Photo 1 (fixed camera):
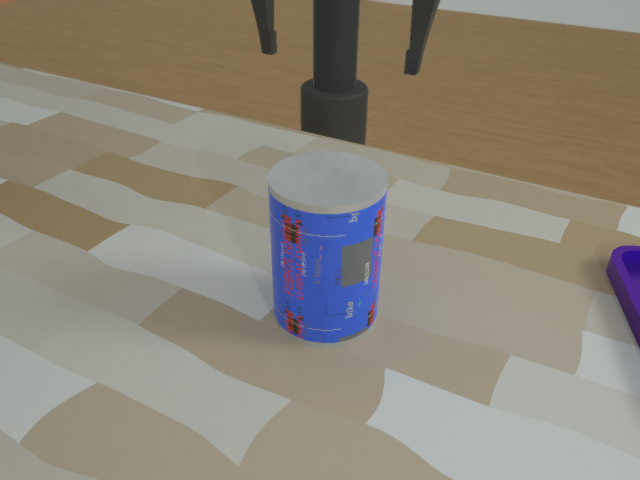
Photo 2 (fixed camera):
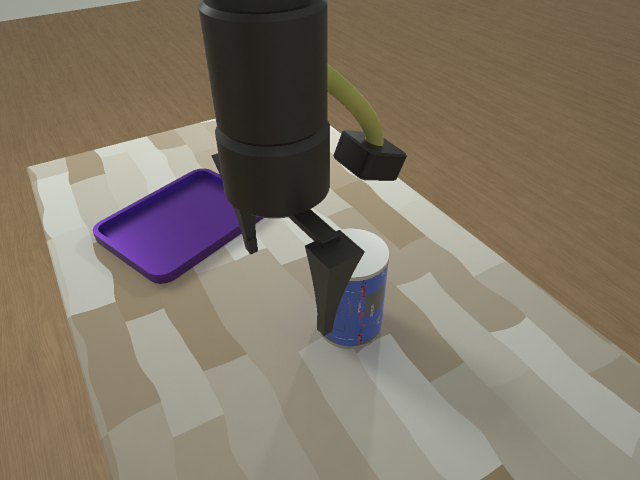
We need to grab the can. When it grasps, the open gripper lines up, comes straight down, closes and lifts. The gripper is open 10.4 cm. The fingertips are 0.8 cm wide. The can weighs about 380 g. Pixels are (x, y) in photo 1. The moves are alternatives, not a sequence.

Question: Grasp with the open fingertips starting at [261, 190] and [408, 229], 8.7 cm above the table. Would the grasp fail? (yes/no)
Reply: no

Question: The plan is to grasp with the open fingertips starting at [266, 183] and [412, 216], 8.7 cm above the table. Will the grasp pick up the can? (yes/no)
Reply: yes

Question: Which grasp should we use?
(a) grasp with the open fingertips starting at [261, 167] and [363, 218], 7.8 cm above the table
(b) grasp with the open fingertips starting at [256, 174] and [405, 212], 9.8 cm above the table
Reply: (b)

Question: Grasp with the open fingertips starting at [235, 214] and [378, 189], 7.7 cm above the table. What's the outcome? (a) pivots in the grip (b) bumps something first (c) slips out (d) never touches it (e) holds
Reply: c

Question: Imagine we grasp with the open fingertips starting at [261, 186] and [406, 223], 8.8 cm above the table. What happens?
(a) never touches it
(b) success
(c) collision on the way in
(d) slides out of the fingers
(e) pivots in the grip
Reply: b

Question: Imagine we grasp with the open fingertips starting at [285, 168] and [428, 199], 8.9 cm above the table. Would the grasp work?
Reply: No.
